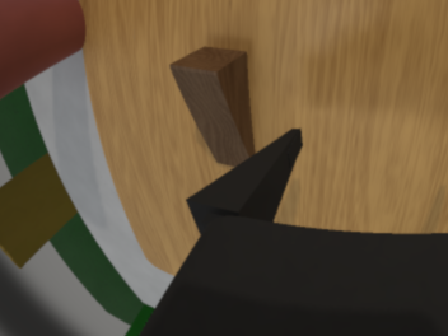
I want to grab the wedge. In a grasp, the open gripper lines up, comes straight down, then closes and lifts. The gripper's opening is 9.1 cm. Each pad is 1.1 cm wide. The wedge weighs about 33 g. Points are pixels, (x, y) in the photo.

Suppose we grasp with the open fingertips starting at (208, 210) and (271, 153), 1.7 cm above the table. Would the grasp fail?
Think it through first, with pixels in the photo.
Way in: clear.
Between the pads: nothing. They close 0.8 cm short of it.
Answer: Yes.
